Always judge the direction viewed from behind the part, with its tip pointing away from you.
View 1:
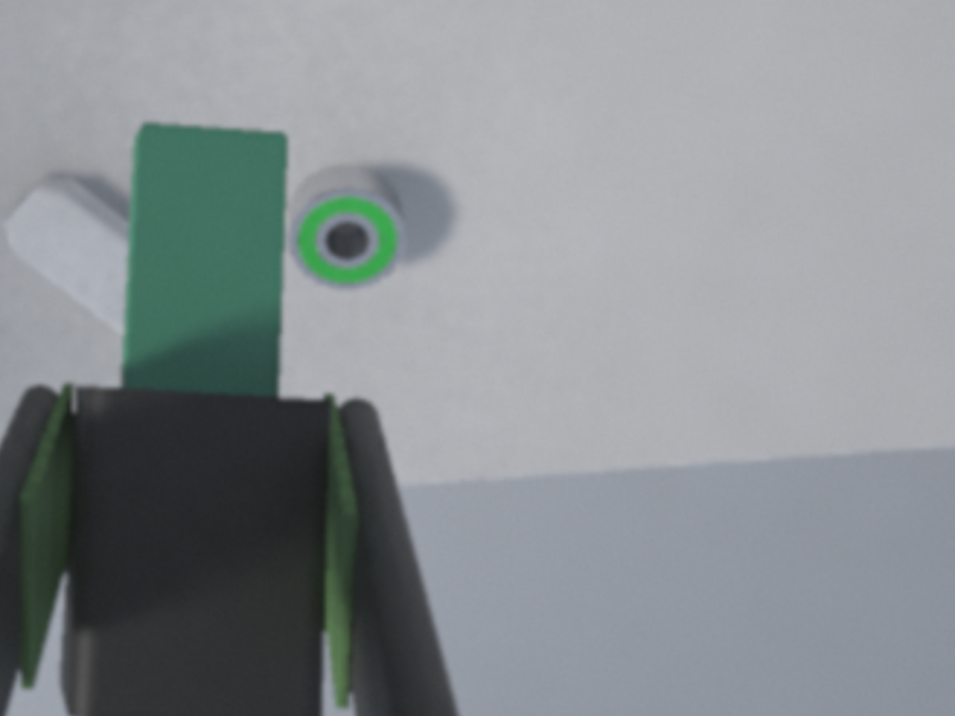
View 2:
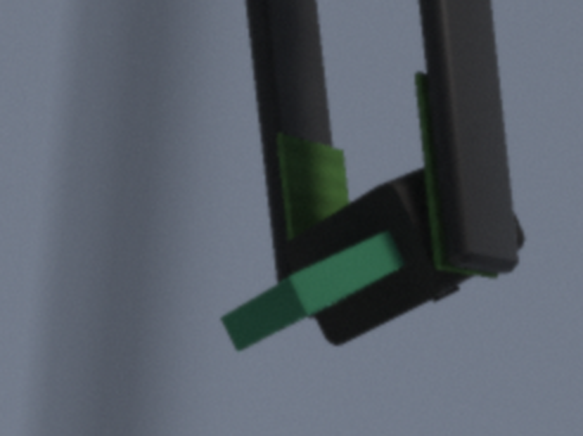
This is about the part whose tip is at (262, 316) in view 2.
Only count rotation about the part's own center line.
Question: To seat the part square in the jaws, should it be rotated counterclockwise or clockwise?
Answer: counterclockwise
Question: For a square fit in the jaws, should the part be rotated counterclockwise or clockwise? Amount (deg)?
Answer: counterclockwise, 10°
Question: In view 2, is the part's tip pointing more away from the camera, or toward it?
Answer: toward
